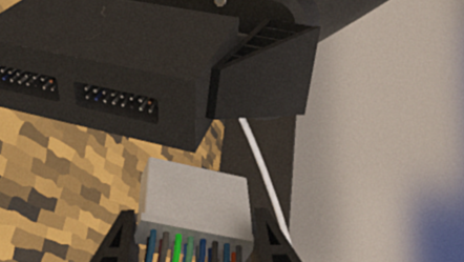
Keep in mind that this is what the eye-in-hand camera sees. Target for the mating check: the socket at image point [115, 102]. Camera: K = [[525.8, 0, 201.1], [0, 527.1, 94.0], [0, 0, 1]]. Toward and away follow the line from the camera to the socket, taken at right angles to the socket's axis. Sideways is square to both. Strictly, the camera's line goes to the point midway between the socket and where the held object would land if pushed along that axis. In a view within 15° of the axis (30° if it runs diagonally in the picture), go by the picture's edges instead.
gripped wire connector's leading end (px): [194, 177]
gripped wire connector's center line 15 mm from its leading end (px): [194, 224]
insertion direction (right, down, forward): [0.33, -0.51, 0.79]
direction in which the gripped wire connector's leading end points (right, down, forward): [-0.02, -0.63, 0.77]
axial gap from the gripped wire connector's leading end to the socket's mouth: 15.8 mm
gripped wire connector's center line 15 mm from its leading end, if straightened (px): [173, 216]
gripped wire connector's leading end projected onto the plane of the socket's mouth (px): [212, 142]

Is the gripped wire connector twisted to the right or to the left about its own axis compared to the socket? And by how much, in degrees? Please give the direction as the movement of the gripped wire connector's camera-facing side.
18.9° right

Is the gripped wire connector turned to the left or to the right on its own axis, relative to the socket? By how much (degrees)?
18.9° right

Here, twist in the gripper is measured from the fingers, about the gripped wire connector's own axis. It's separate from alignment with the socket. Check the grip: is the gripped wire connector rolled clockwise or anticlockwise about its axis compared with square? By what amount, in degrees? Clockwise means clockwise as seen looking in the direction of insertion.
18.9° clockwise

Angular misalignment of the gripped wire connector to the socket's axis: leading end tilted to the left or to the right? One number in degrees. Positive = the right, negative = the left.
-20.8

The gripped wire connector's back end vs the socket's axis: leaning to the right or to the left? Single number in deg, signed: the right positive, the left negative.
20.8

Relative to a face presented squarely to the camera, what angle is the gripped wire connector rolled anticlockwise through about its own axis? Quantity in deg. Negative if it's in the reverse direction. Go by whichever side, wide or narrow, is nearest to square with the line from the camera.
-18.9
